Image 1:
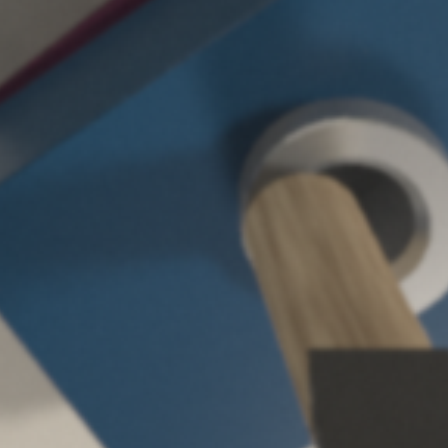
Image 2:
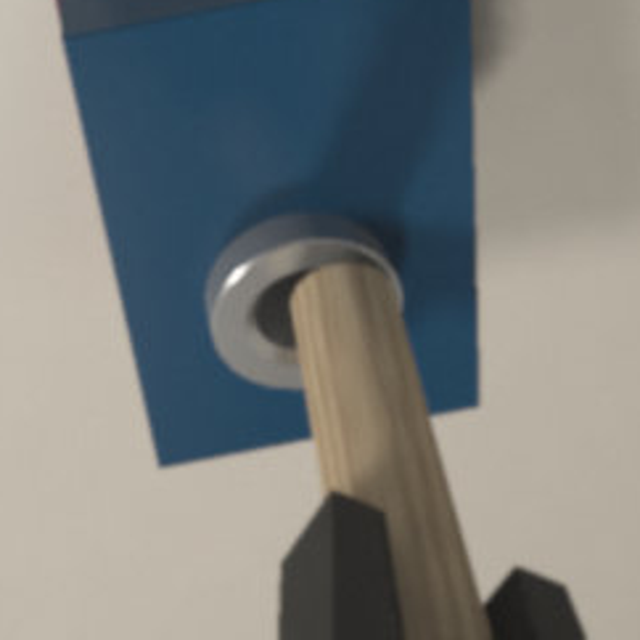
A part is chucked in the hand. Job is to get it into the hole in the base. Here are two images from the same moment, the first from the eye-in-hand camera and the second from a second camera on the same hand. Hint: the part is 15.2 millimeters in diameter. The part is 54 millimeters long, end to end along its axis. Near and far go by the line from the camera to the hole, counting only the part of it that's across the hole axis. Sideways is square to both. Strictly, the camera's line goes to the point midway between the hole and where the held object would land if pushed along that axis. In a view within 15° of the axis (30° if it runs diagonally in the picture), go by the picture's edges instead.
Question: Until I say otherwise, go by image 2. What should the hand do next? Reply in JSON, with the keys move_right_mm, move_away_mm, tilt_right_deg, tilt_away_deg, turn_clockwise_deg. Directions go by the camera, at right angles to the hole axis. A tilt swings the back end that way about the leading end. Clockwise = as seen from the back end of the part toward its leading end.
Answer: {"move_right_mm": -6.1, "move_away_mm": 4.2, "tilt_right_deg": 7, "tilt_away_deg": -4, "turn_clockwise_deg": 0}
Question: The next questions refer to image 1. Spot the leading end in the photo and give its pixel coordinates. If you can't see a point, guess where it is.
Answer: (299,219)
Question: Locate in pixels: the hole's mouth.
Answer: (355,226)
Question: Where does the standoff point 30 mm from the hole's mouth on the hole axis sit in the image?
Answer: (394,373)
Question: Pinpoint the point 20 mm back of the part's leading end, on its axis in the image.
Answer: (340,315)
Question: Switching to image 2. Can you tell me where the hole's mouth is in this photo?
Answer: (307,318)
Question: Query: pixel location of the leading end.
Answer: (340,289)
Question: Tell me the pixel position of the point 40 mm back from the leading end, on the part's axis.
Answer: (399,556)
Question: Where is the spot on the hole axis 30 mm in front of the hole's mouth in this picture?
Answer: (365,487)
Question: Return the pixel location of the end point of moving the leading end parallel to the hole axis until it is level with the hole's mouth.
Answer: (338,285)
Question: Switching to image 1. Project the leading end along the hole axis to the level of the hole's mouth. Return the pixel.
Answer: (298,215)
